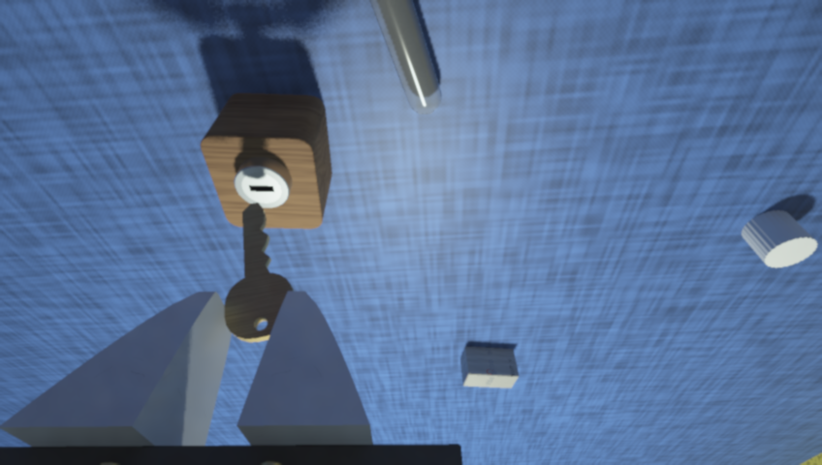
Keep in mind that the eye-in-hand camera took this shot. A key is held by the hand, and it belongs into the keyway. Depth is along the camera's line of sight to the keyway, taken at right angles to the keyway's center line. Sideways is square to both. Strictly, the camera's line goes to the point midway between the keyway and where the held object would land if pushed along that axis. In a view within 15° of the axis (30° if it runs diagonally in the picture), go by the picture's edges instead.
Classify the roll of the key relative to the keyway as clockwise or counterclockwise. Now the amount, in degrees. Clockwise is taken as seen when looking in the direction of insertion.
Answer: 2° counterclockwise

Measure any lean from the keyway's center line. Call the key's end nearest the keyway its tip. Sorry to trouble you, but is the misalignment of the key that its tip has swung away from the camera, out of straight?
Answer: No

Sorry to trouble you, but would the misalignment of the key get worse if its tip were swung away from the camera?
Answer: No

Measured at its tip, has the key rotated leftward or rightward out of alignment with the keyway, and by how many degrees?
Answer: Leftward, 19°

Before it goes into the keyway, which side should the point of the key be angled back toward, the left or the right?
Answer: It should be angled back toward the right.

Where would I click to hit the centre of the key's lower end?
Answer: (255, 204)

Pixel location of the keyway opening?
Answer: (261, 188)

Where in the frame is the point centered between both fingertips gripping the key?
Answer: (259, 307)

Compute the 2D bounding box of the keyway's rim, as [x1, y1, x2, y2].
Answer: [248, 185, 274, 191]

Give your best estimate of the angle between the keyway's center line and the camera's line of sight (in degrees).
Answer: 42

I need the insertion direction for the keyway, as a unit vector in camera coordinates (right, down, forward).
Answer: [-0.01, -0.69, 0.72]

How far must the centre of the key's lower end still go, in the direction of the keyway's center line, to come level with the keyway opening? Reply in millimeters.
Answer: 9 mm

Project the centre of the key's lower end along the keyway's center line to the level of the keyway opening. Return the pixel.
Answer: (261, 188)
